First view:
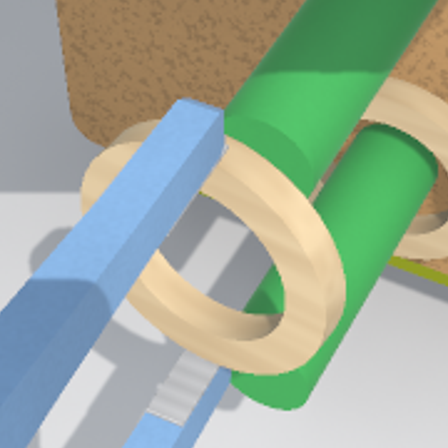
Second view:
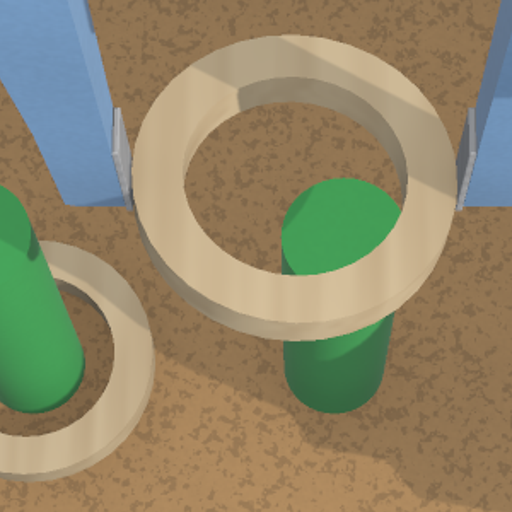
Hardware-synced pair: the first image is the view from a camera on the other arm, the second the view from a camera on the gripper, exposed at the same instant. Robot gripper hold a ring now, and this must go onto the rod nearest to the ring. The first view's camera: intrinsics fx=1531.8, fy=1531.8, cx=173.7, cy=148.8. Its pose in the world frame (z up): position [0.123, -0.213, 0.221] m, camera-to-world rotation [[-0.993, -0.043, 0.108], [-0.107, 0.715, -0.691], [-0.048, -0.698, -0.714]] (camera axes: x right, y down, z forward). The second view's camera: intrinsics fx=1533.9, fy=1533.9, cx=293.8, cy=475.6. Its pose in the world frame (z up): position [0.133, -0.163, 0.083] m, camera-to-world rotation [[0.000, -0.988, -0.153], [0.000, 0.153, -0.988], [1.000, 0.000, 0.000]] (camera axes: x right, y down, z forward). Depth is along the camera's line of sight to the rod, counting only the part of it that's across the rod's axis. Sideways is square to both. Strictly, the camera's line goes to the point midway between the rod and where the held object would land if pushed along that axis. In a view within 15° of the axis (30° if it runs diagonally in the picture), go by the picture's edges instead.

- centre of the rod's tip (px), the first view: (259, 162)
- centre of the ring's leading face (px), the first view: (220, 237)
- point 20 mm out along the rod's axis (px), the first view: (178, 278)
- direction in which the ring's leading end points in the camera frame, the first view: [0.56, -0.57, 0.60]
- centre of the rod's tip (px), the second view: (344, 236)
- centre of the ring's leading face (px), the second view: (293, 196)
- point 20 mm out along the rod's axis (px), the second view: (350, 157)
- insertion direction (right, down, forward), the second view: [0.00, 0.24, 0.97]
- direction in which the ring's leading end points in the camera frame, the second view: [-0.06, 0.33, 0.94]
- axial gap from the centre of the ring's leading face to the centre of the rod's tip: 8 mm
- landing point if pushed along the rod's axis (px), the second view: (293, 226)
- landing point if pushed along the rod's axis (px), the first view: (251, 192)
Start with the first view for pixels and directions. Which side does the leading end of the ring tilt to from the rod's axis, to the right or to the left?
right
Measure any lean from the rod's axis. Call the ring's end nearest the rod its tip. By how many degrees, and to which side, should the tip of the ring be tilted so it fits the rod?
6° to the left
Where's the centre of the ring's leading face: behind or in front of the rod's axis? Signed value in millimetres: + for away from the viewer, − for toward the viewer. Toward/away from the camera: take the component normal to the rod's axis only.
6
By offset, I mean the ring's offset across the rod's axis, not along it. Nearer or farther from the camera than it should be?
farther
